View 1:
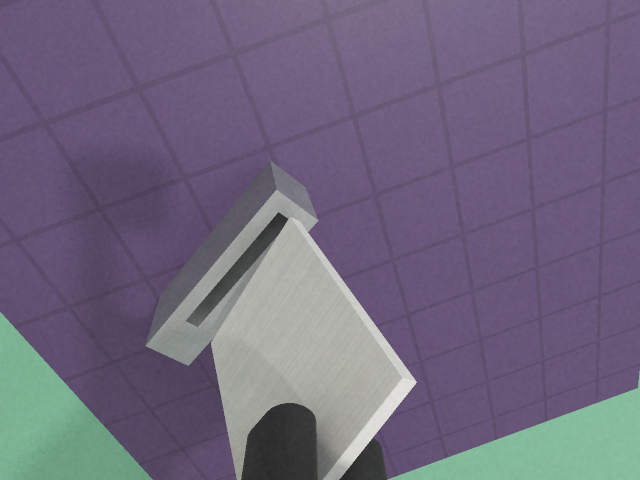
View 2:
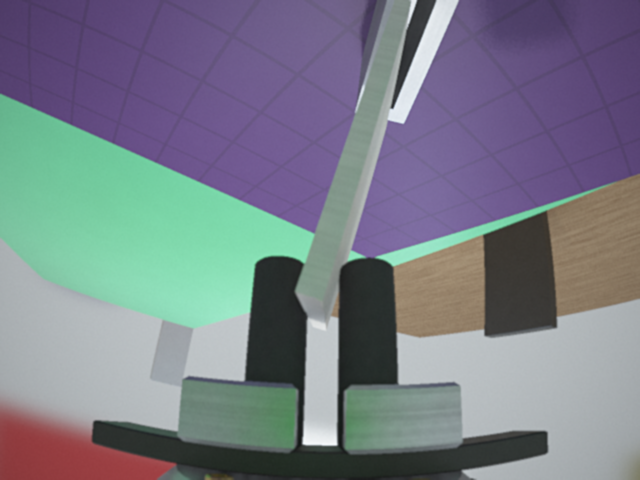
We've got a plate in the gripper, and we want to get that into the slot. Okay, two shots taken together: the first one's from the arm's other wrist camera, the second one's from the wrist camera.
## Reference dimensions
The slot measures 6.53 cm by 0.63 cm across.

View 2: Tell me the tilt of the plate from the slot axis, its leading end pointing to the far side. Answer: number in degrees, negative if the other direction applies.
-4
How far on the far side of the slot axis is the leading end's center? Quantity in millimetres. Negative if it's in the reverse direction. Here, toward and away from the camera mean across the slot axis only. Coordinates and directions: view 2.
3.3
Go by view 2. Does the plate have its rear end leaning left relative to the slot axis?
yes
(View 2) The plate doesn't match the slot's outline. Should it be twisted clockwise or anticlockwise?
clockwise
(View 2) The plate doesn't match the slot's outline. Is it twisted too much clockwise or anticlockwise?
anticlockwise
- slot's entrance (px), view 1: [236, 272]
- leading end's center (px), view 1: [253, 283]
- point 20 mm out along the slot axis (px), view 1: [235, 300]
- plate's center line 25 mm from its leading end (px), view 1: [268, 321]
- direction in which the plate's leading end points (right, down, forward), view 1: [-0.34, -0.45, 0.83]
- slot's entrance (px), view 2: [408, 49]
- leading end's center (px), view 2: [390, 72]
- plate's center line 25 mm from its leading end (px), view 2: [375, 125]
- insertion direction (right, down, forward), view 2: [0.15, -0.91, 0.40]
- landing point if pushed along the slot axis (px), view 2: [391, 55]
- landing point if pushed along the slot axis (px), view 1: [253, 270]
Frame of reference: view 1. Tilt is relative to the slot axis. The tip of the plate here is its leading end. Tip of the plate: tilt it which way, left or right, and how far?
10° to the right
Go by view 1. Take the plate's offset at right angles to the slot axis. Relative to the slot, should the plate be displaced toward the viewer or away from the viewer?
Away from the viewer
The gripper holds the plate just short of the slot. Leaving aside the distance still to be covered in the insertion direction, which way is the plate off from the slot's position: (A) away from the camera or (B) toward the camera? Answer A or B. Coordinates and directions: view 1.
B
